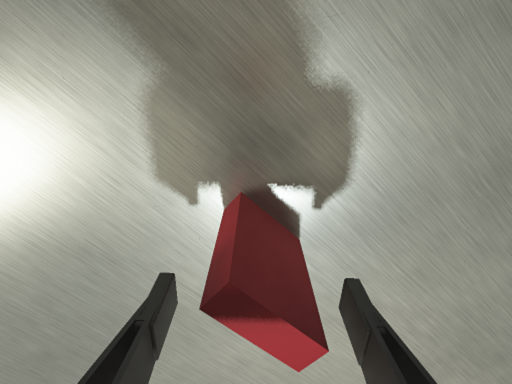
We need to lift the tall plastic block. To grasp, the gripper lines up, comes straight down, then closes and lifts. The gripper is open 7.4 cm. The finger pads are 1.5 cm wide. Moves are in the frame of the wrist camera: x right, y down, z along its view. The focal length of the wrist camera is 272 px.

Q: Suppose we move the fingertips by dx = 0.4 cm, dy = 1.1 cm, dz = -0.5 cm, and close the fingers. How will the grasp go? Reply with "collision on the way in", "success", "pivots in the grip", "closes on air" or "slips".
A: success
